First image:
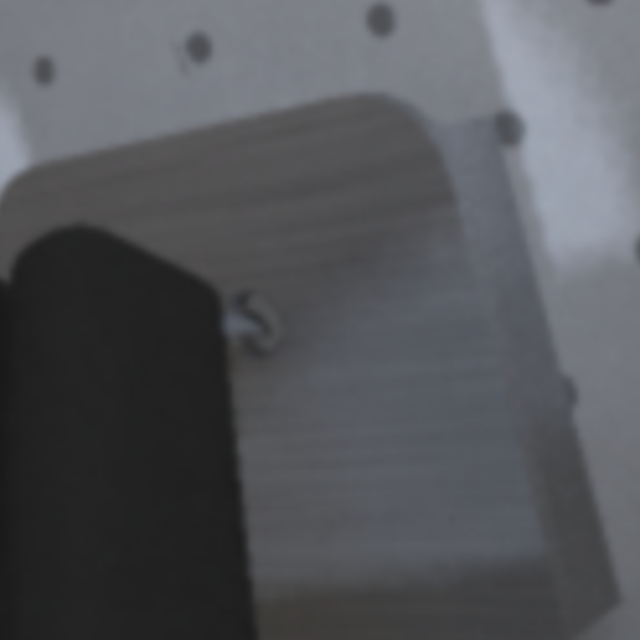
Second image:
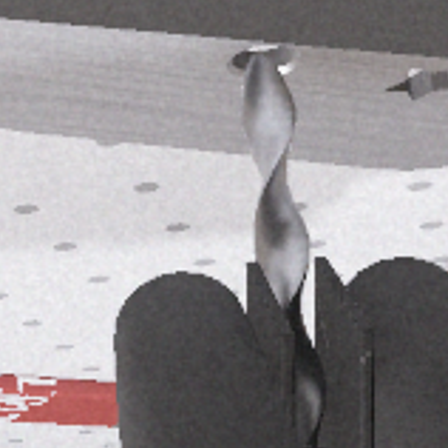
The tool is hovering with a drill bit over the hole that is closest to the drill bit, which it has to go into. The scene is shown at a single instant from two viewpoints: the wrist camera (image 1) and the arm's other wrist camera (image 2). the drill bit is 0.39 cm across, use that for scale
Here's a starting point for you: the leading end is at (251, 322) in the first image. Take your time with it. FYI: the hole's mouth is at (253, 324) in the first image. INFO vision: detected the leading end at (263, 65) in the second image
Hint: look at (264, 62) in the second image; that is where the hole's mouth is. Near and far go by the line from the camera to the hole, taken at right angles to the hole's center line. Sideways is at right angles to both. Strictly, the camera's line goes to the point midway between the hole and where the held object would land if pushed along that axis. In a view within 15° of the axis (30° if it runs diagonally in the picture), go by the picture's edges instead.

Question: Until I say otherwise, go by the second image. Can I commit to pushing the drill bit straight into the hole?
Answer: Yes. It's lined up and straight, so push it straight in.
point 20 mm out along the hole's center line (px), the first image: (89, 377)
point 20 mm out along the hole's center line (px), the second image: (292, 334)
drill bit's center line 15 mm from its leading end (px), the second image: (284, 266)
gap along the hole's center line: 0.2 mm
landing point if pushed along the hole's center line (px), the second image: (263, 63)
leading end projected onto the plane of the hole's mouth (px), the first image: (252, 322)
